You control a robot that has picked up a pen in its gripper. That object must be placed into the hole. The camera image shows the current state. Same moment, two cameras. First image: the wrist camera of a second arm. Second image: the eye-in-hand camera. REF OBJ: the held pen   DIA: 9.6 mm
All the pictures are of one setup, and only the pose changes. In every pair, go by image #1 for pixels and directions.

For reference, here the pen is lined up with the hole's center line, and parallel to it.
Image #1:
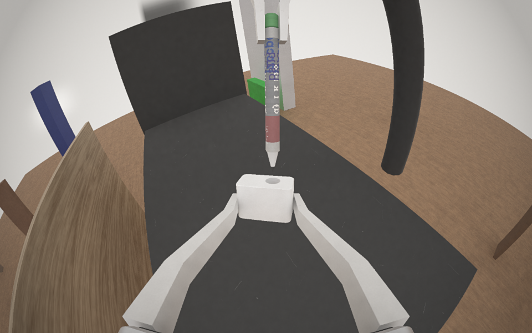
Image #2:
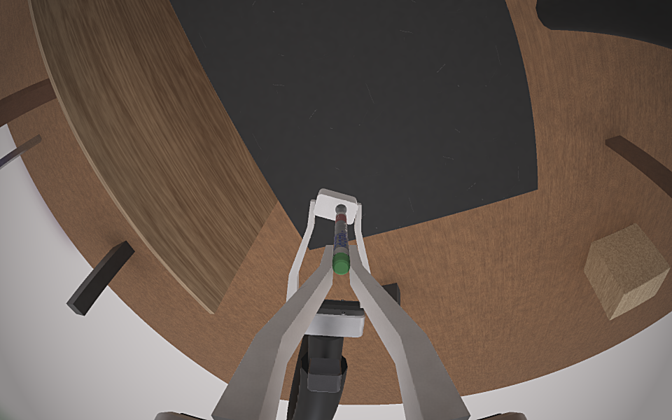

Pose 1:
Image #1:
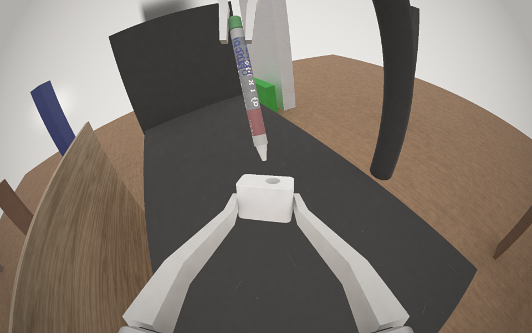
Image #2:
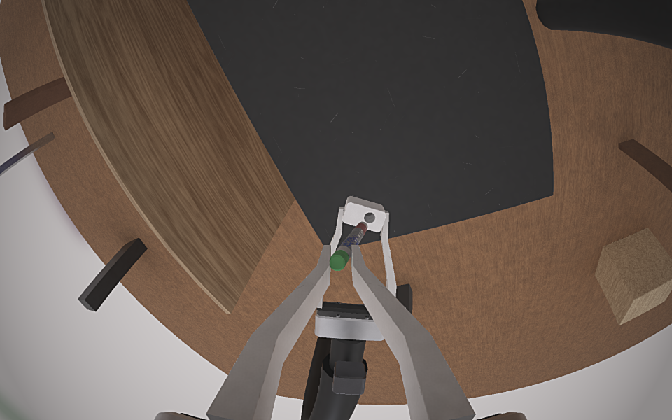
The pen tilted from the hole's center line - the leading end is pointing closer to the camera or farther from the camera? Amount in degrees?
closer, 6.1°
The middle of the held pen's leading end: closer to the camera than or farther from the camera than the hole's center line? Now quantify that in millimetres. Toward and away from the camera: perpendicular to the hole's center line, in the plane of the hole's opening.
closer, 2.1 mm
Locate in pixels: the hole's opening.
(272,180)
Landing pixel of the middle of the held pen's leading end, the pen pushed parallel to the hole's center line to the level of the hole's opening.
(265,182)
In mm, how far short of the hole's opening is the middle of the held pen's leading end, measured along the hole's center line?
12.6 mm

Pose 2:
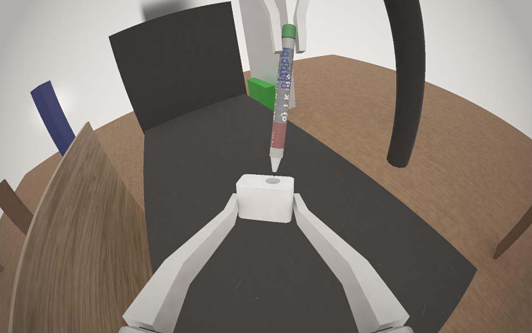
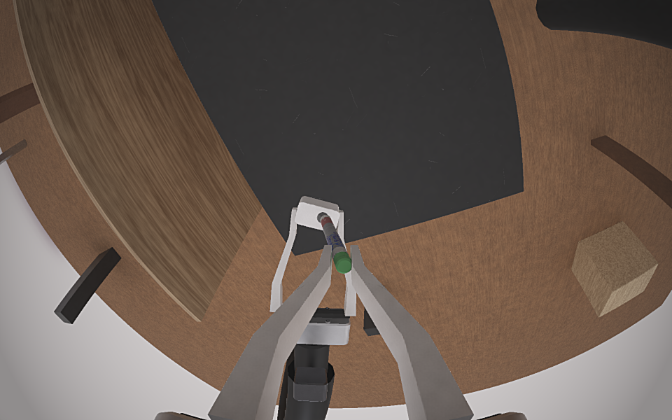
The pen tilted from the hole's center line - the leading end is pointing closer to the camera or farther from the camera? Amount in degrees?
closer, 2.1°
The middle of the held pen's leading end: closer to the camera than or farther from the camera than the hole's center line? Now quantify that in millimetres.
farther, 2.9 mm
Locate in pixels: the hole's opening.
(272,180)
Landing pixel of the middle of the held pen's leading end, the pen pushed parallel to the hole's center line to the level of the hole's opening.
(273,179)
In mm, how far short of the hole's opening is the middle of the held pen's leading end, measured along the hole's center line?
2.4 mm

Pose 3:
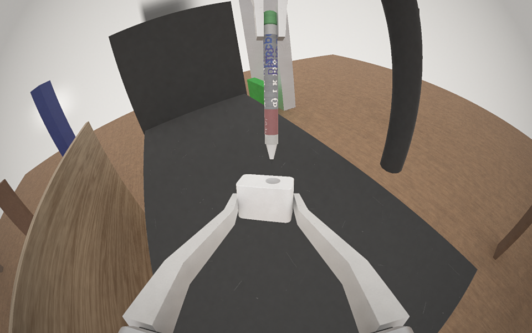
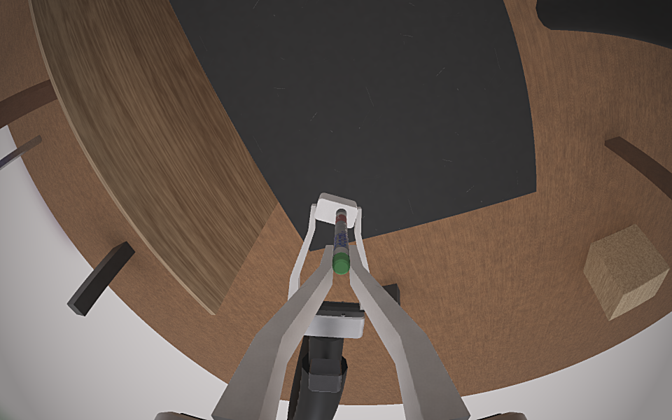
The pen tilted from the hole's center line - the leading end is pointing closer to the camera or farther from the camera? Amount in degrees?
closer, 0.3°
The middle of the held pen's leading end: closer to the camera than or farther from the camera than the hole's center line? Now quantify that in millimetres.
farther, 4.7 mm
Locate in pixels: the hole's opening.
(272,180)
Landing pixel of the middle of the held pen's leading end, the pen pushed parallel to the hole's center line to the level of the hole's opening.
(271,178)
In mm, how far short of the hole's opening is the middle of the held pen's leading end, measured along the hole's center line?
11.7 mm

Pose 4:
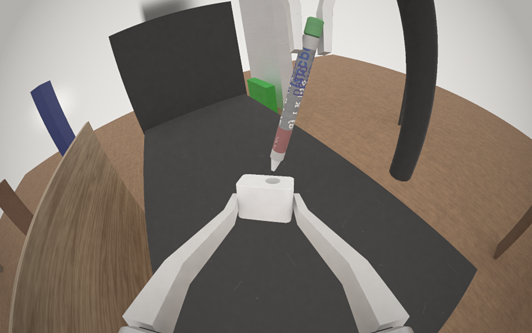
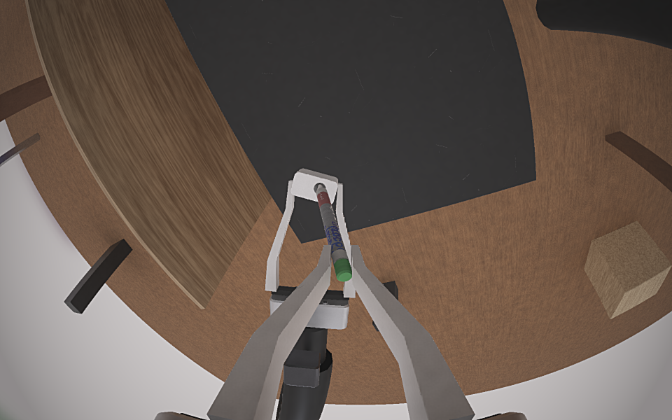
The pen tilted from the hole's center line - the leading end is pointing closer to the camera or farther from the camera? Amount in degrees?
farther, 17.3°
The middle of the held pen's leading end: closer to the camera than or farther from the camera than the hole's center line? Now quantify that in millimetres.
farther, 5.1 mm
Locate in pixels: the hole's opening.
(272,180)
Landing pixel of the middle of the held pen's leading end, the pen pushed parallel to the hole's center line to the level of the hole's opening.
(272,178)
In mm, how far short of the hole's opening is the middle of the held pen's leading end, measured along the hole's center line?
3.5 mm

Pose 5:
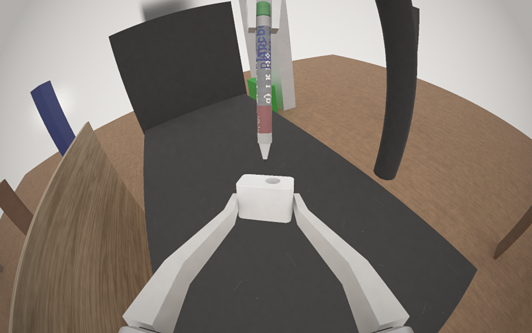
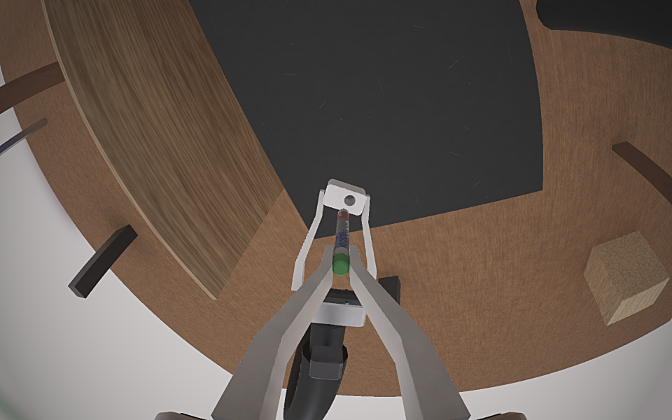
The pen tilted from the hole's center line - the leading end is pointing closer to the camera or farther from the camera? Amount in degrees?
0.0°
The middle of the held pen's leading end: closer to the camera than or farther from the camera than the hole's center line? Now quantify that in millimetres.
closer, 4.4 mm
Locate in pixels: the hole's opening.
(272,180)
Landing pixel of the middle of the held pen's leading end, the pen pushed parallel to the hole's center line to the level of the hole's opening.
(265,183)
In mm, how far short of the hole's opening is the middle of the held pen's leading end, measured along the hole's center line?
14.7 mm
